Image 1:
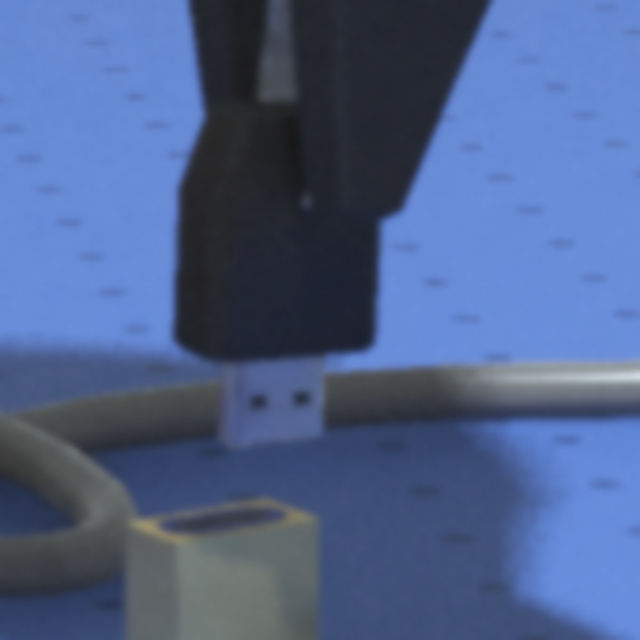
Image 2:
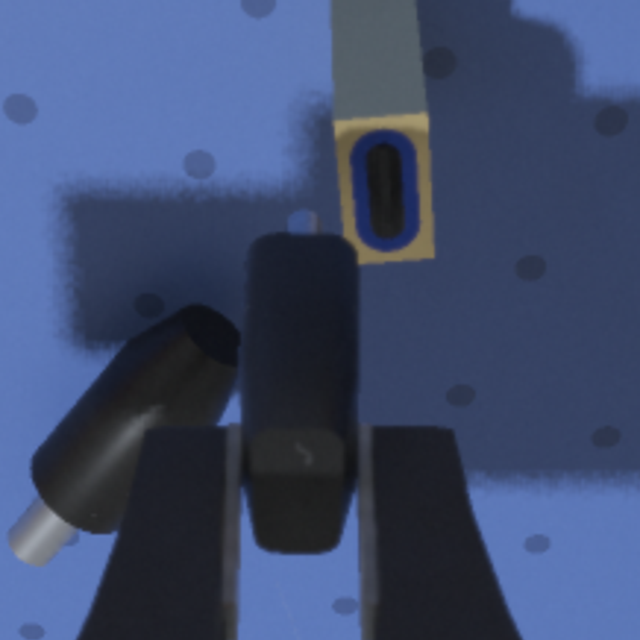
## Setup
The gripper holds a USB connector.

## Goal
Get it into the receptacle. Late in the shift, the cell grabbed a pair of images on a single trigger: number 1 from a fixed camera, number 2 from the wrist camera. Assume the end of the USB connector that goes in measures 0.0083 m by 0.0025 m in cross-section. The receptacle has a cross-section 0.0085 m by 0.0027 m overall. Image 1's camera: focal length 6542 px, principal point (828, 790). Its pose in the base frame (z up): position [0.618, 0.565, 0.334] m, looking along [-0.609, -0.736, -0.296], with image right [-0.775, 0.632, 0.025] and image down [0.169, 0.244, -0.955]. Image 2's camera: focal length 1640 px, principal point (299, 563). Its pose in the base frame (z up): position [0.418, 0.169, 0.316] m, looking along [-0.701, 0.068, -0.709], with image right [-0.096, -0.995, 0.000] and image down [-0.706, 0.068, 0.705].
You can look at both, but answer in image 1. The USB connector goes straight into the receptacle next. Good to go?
No. Tilt the USB connector's tail end 2 degrees to the left, pivoting on its tip. Turn it 6 degrees anticlockwise, as seen from its tail end. Move the USB connector 4 mm to the left and 5 mm further from the camera. Then guide it straight in.
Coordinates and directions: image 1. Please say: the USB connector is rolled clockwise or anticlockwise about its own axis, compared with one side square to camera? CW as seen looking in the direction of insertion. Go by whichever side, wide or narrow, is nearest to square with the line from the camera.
anticlockwise
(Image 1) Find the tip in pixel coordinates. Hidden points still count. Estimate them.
(270, 439)
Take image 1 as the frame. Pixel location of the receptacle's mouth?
(222, 520)
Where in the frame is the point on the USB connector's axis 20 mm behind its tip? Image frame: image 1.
(281, 175)
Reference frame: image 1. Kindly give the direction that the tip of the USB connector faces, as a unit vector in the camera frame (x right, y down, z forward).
[-0.07, 0.95, 0.29]
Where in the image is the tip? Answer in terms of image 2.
(304, 255)
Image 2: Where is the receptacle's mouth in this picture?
(385, 191)
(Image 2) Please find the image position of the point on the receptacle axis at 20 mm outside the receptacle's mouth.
(396, 352)
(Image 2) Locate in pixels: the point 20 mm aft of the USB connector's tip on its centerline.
(298, 440)
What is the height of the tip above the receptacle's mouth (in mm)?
8 mm
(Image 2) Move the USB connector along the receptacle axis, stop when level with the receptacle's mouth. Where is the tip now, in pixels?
(304, 199)
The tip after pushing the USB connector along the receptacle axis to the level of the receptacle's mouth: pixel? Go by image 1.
(270, 538)
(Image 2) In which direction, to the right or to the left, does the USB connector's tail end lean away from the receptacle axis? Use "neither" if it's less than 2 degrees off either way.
neither
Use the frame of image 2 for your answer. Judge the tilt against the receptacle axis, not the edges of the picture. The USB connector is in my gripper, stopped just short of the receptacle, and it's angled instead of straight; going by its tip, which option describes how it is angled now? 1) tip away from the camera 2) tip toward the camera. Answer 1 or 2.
2
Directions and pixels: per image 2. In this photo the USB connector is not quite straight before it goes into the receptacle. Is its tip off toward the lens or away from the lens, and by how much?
Toward the lens, 2°
